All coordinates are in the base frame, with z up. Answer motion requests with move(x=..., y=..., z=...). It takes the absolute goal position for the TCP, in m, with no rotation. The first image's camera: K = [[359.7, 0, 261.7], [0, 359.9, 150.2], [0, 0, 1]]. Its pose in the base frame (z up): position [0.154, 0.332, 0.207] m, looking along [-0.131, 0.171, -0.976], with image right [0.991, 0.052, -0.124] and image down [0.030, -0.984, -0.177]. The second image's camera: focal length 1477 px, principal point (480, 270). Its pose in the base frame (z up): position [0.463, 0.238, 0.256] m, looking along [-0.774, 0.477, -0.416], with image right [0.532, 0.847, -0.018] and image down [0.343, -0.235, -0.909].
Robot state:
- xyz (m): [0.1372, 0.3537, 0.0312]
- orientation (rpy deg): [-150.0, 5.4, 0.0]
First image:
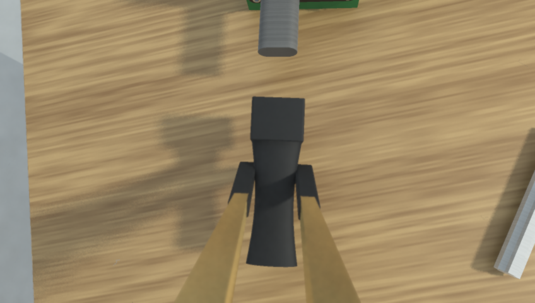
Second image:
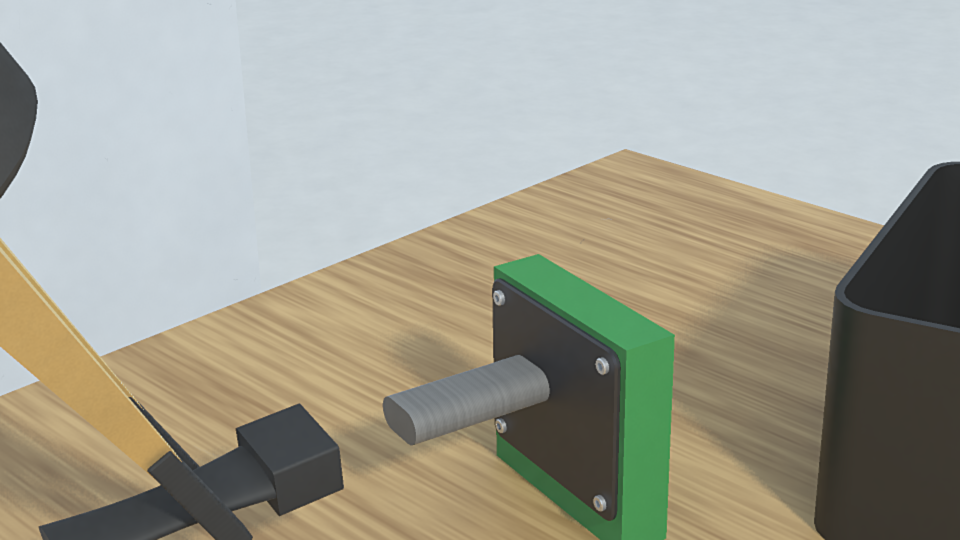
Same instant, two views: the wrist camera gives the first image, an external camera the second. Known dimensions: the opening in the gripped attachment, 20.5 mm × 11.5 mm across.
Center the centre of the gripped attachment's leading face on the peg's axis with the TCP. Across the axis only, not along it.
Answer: move(x=0.1355, y=0.3537, z=0.0299)
